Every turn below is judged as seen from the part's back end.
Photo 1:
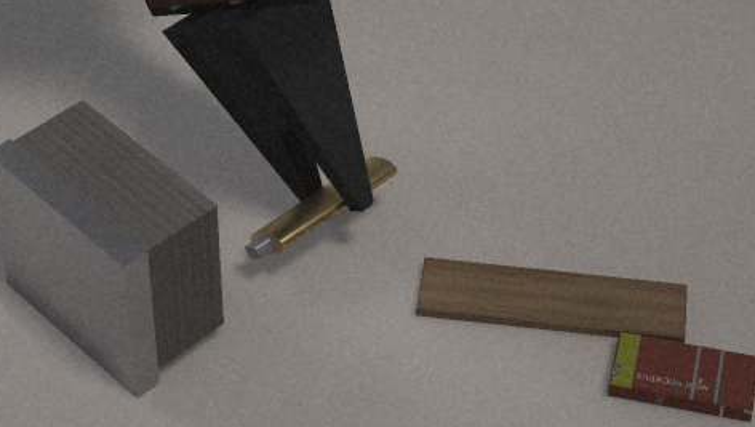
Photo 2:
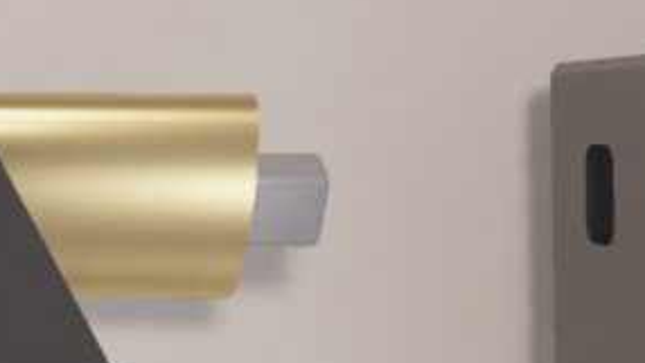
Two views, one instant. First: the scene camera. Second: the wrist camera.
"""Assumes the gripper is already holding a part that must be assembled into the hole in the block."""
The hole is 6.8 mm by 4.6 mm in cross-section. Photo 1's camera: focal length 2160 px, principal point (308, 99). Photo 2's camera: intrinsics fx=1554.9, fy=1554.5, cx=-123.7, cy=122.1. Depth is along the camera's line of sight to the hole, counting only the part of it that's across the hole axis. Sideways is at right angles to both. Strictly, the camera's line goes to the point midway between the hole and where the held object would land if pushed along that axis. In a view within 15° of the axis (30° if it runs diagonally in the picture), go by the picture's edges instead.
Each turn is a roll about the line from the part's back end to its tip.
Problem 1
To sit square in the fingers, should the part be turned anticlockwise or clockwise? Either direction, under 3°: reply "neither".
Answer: neither
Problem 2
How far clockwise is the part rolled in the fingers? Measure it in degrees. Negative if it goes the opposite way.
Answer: -1
